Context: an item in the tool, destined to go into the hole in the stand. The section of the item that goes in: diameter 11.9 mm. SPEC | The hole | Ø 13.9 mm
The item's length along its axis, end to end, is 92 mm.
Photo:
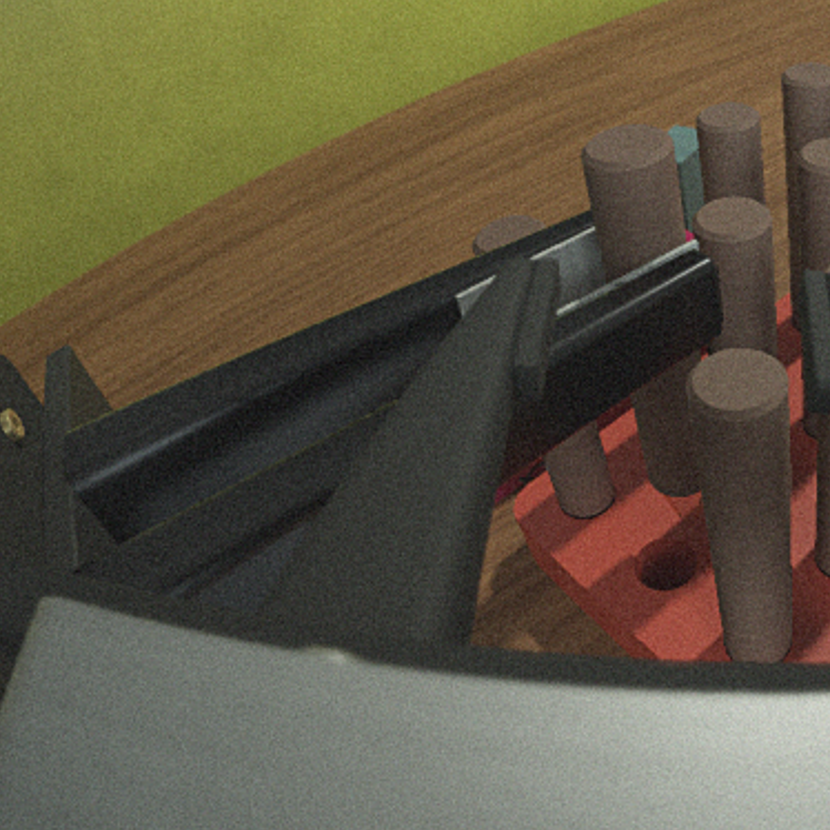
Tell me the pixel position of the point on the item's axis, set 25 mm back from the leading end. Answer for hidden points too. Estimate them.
(677,448)

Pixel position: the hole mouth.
(665,563)

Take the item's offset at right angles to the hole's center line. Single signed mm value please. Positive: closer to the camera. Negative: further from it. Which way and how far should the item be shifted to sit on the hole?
6.8

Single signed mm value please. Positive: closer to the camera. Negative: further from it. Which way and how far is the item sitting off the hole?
-6.8

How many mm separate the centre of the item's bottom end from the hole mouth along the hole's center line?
4.3 mm

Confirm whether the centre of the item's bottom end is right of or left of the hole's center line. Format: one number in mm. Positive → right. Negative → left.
7.1

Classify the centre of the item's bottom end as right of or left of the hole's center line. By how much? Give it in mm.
7.1 mm right

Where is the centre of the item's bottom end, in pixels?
(690,522)

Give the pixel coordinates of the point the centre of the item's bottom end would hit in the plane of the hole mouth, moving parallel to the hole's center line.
(692,533)

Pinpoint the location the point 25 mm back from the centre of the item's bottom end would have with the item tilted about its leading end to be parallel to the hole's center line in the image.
(677,448)
